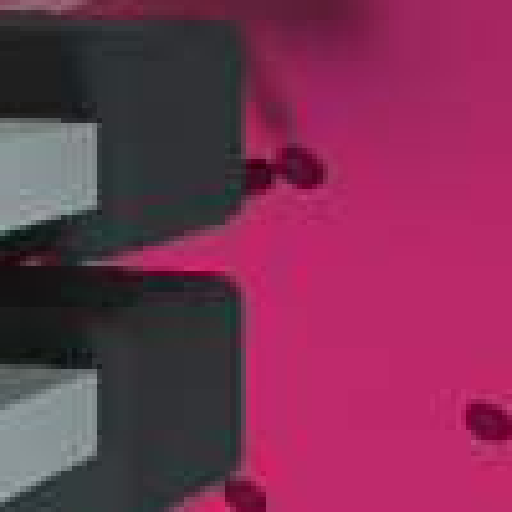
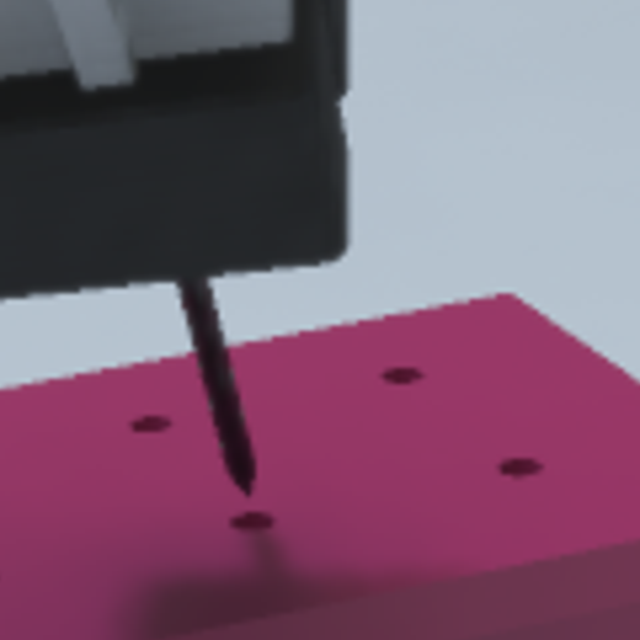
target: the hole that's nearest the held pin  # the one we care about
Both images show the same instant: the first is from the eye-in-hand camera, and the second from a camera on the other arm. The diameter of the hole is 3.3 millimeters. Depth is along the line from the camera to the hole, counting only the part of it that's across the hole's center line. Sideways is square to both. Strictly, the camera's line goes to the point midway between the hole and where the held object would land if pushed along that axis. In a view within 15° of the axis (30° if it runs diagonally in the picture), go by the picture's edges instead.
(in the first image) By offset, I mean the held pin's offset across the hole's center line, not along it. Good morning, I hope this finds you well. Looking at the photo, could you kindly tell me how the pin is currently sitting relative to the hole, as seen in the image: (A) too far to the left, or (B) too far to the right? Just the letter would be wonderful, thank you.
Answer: A

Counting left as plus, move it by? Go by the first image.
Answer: -1.0 mm

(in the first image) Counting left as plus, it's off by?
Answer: 1.0 mm

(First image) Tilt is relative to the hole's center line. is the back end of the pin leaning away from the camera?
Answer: no

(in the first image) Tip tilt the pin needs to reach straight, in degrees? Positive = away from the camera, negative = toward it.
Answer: -29°

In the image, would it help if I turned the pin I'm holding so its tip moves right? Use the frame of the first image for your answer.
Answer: No

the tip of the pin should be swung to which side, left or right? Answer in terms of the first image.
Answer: left

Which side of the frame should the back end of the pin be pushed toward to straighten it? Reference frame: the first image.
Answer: Right

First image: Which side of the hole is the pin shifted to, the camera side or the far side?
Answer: The camera side, 1.5 mm.
